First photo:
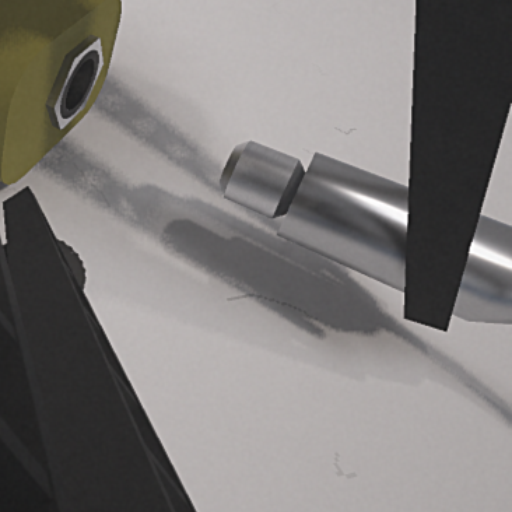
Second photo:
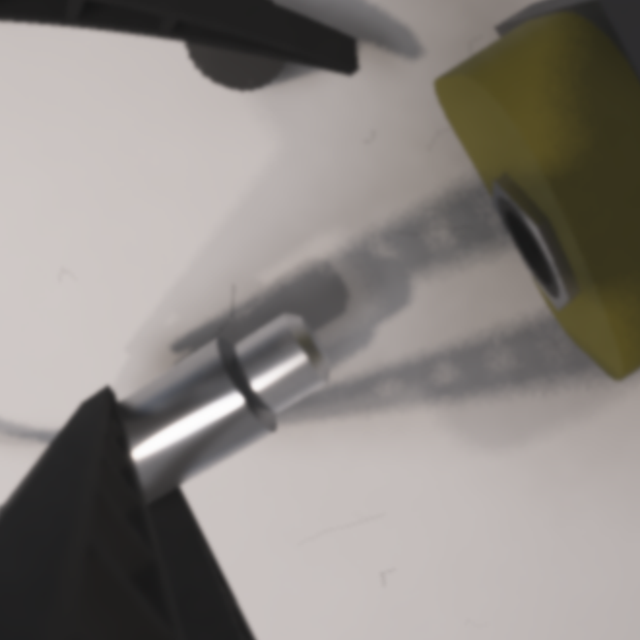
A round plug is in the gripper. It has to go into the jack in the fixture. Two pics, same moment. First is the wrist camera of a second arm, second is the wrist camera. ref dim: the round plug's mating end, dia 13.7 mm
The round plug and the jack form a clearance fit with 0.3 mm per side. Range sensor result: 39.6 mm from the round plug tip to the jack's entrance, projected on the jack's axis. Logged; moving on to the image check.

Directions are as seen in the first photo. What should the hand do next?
Swing the round plug's back end 2° toward the bottom of the picture, pivoting on its tip. Move the round plug 3 mm toward the top of the picture and 5 mm to the far side. Then guide it straight in.
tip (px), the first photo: (228, 165)
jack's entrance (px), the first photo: (80, 84)
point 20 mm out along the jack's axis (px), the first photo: (153, 117)
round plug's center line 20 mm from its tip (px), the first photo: (327, 206)
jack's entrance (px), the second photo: (528, 247)
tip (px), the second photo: (316, 341)
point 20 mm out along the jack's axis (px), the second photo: (431, 308)
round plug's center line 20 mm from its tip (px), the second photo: (219, 401)
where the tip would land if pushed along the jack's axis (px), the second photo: (515, 218)
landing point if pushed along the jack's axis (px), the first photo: (69, 92)
